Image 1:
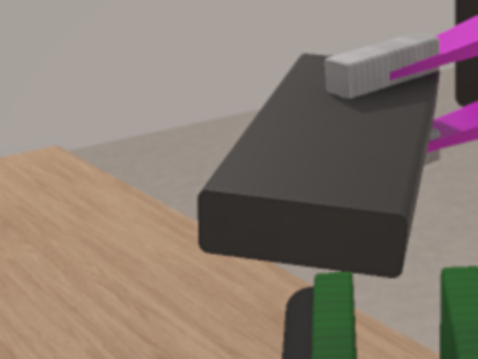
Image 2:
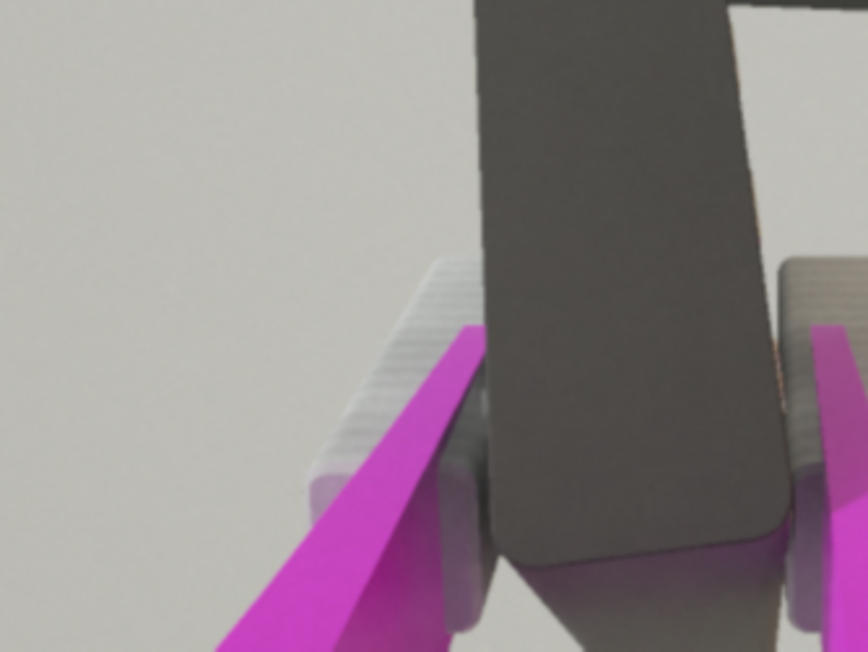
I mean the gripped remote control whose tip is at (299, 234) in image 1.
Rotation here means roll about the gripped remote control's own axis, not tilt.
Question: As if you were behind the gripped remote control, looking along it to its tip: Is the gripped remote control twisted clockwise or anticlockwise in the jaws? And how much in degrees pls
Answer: 7° anticlockwise
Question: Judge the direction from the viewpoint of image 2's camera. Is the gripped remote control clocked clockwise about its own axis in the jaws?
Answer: no
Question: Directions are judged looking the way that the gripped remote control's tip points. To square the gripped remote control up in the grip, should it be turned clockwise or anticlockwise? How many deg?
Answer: 7° clockwise
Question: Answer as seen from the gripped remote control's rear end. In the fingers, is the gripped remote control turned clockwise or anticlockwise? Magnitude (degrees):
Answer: 7° anticlockwise
